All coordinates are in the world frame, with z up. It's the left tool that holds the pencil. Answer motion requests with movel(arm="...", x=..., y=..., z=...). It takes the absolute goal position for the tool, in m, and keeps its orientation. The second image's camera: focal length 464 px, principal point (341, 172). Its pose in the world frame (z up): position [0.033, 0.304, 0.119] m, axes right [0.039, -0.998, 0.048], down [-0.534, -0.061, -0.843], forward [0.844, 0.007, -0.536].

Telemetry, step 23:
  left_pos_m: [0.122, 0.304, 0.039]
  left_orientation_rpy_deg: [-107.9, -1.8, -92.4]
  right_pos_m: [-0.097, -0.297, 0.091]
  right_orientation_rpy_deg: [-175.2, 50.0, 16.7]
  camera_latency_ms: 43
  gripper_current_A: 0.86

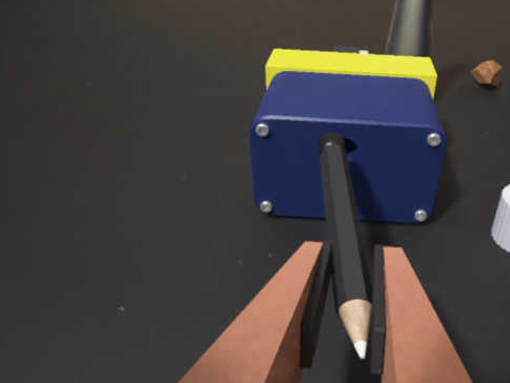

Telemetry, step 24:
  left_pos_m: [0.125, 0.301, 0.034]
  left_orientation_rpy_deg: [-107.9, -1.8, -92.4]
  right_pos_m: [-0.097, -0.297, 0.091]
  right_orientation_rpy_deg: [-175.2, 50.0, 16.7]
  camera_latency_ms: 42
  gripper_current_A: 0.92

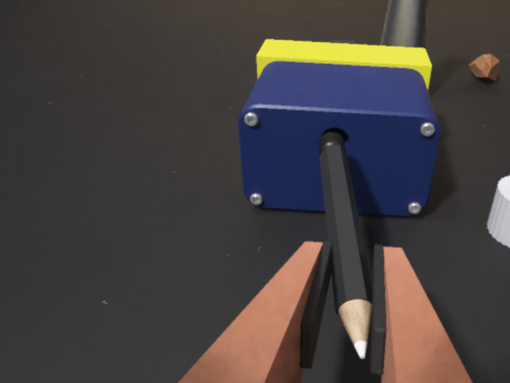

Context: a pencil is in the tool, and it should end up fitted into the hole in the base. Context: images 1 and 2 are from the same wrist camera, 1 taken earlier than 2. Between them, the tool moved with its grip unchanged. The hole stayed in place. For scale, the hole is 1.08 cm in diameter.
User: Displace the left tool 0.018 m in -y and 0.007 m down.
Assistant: movel(arm="left", x=0.125, y=0.283, z=0.027)

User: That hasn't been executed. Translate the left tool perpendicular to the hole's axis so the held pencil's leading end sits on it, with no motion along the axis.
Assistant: movel(arm="left", x=0.125, y=0.300, z=0.030)

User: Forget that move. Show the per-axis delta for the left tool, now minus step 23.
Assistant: [0.003, -0.003, -0.005]
